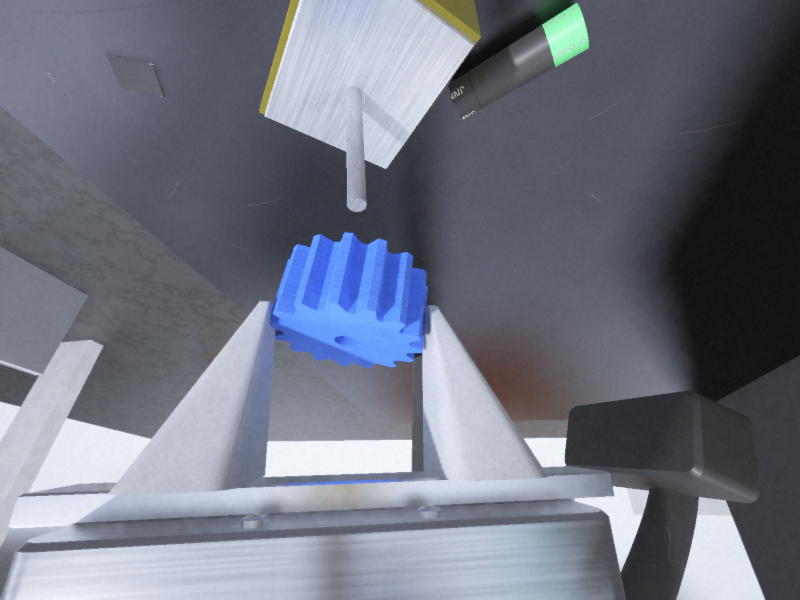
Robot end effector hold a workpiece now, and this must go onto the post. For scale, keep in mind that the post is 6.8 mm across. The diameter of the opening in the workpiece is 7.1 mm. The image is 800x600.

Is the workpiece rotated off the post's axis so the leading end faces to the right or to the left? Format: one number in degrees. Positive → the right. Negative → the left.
11
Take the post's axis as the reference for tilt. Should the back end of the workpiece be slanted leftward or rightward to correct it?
It should be slanted rightward.
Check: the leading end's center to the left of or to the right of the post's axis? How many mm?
0.0 mm
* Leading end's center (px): (358, 279)
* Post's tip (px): (356, 205)
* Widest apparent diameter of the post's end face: 19 px
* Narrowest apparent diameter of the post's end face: 14 px
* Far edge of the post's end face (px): (356, 211)
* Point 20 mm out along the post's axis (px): (358, 251)
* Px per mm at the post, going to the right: 2.8
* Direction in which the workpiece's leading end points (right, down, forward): [0.10, -0.86, 0.50]
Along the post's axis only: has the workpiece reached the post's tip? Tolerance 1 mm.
No
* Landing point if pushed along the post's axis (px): (356, 205)
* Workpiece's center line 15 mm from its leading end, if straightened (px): (359, 322)
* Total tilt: 11°
